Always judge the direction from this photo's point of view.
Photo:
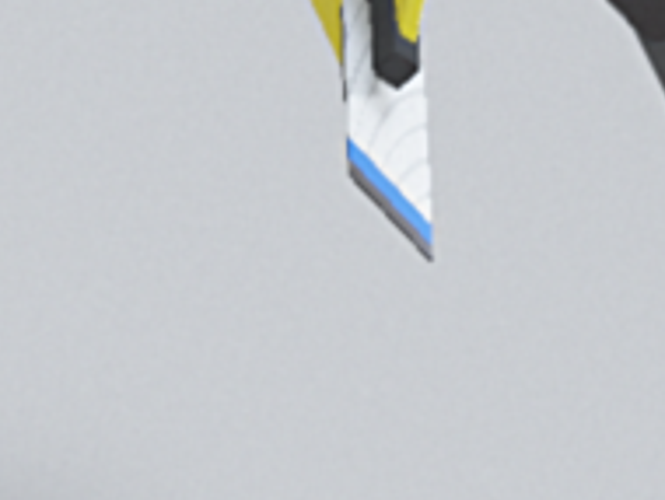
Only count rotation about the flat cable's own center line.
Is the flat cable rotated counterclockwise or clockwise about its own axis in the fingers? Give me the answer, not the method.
Clockwise

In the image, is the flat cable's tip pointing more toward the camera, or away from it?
Toward

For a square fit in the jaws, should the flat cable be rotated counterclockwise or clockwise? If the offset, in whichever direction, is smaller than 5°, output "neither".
Counterclockwise
